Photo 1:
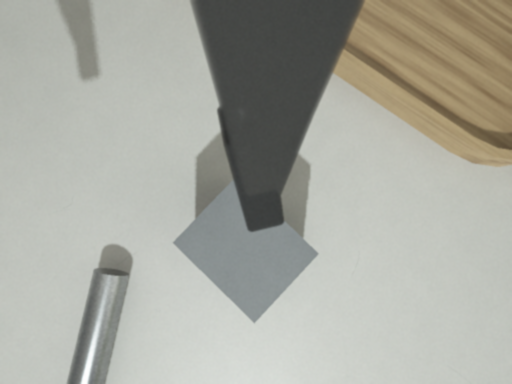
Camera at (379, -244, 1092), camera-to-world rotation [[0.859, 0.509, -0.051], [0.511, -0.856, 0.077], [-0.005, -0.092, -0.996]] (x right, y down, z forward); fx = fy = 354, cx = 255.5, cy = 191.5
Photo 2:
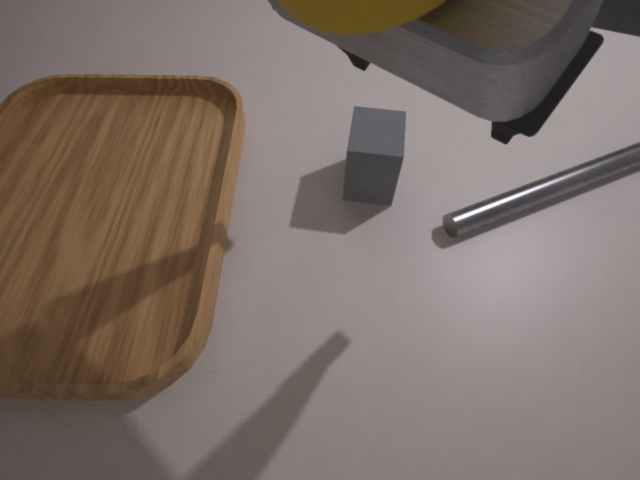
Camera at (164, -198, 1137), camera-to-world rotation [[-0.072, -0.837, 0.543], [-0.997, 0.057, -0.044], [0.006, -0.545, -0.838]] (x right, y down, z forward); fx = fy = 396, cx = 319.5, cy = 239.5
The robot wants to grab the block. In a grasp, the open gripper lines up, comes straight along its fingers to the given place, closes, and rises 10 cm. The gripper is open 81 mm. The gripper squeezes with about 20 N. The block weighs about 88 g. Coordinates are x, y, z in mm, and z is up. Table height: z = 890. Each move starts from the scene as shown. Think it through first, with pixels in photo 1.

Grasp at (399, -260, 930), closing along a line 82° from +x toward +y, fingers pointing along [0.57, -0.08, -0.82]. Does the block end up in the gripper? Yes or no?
Open fingertips: (220, 351) and (332, 207)
Their height above the table: 40 mm
Way in: clear.
The fingers overlap it by 20 mm from their tips.
Width at the pads: 39 mm
Once gripped, the pads press on it head-on.
Weight: about 88 g
Center of mass: (247, 244)
The pads can hold that.
Answer: Yes

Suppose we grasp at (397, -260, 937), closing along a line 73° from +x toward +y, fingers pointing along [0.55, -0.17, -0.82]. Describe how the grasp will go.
Open fingertips: (205, 344) and (343, 214)
Their height above the table: 47 mm
Way in: clear.
The fingers overlap it by 12 mm from their tips.
Width at the pads: 39 mm
Once gripped, the pads press on it head-on.
Weight: about 88 g
Center of mass: (247, 244)
The pads can hold that.
Answer: It's held firmly, and lifts cleanly.

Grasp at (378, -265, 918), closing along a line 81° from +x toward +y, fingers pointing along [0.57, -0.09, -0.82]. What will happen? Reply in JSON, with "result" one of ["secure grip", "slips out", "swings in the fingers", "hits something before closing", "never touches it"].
Open fingertips: (179, 325) and (287, 195)
Their height above the table: 28 mm
Way in: clear.
The fingers overlap it by 35 mm from their tips.
Width at the pads: 39 mm
Once gripped, the pads press on it head-on.
Weight: about 88 g
Center of mass: (247, 244)
The pads can hold that.
Answer: {"result": "secure grip"}

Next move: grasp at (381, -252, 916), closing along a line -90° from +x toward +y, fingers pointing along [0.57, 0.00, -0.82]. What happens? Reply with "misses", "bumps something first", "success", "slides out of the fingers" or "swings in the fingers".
Open fingertips: (209, 312) and (294, 171)
Their height above the table: 26 mm
Way in: clear.
The fingers overlap it by 38 mm from their tips.
Width at the pads: 44 mm
Once gripped, the pads press on it about 5° from head-on.
Weight: about 88 g
Center of mass: (247, 244)
The pads can hold that.
Answer: success
